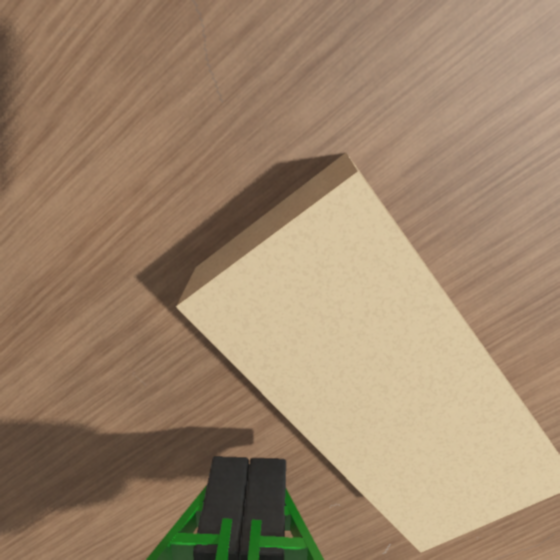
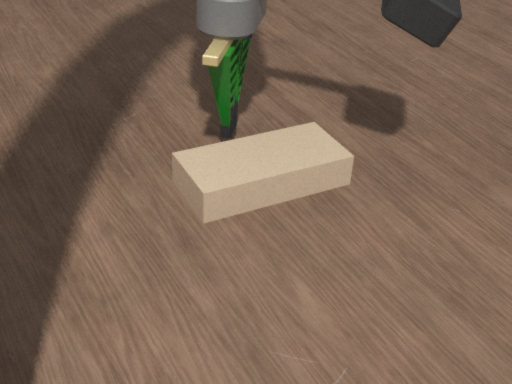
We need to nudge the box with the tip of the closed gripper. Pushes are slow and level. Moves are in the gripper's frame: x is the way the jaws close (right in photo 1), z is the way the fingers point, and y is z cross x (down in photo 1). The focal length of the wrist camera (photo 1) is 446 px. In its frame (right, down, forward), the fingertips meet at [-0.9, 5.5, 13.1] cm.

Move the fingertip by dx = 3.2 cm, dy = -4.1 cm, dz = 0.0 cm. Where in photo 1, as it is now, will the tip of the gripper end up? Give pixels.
[374, 350]

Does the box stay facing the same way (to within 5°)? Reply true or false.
false

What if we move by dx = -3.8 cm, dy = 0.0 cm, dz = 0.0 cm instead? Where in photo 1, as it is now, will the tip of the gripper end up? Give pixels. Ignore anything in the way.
[123, 460]
